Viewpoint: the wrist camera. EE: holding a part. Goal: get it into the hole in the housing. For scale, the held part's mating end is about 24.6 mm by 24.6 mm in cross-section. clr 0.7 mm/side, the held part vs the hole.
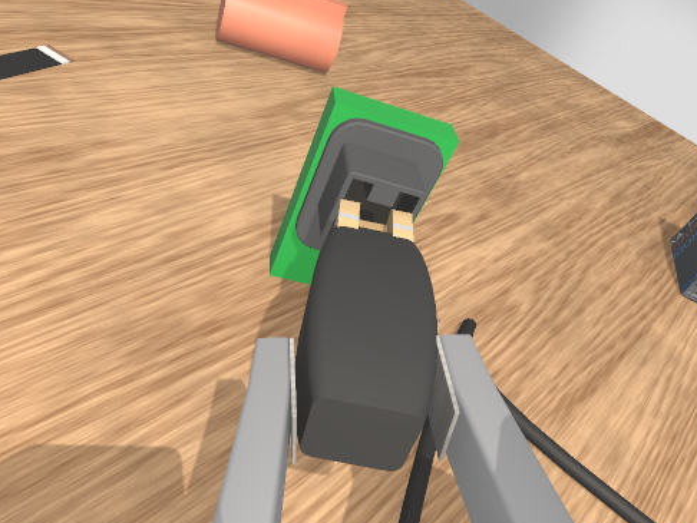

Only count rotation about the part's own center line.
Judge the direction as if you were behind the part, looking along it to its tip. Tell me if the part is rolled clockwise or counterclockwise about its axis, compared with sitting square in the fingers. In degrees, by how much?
Clockwise, 9 degrees

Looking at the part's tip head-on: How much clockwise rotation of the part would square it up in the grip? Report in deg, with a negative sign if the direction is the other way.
+9

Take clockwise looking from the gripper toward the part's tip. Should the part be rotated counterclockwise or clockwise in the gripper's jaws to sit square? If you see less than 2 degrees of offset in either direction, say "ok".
Counterclockwise

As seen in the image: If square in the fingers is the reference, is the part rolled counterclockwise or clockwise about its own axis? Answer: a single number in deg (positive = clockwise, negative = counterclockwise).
+9
